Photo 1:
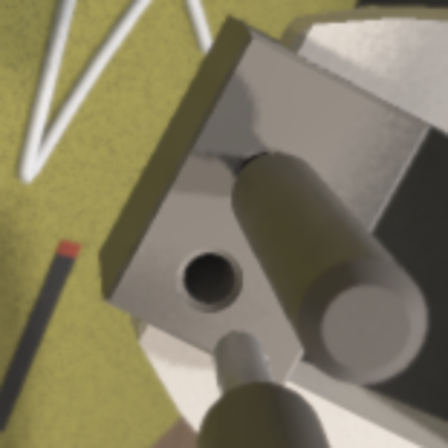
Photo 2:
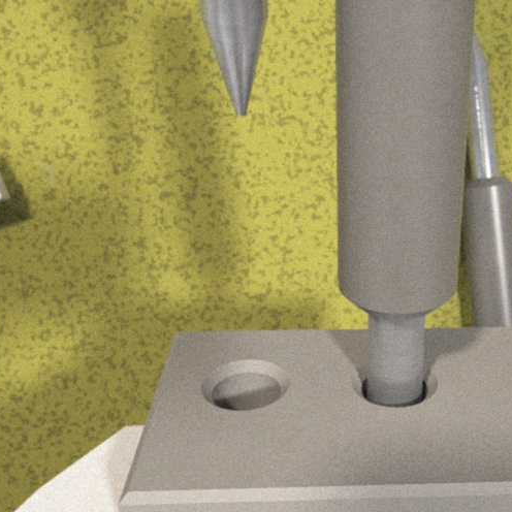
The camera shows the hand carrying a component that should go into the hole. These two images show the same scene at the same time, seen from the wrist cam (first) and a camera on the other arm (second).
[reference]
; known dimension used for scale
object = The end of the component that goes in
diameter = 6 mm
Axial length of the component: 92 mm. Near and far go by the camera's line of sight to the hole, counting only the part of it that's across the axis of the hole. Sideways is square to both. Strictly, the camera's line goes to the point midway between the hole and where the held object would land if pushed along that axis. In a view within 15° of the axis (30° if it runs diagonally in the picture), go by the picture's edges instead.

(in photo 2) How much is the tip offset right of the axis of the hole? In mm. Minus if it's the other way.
+1.4
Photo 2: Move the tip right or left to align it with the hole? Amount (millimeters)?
1.4 mm left
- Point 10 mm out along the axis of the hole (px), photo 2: x=239, y=303
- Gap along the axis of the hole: 29.4 mm
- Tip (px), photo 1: x=232, y=333
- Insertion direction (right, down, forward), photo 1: [-0.04, -0.12, 0.99]
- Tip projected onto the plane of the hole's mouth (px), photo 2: x=258, y=379
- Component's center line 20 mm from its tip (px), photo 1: x=247, y=389
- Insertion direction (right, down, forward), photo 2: [-0.02, 0.89, 0.45]
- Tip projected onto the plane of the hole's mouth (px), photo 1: x=208, y=269
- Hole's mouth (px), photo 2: x=245, y=384
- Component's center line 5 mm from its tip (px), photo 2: x=237, y=60
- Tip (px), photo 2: x=241, y=115
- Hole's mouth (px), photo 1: x=209, y=280
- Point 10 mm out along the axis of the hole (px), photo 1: x=217, y=300
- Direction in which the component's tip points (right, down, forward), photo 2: [-0.01, 0.91, 0.41]
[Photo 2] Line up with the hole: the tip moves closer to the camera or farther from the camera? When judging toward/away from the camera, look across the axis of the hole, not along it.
Closer
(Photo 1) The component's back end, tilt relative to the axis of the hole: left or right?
Left
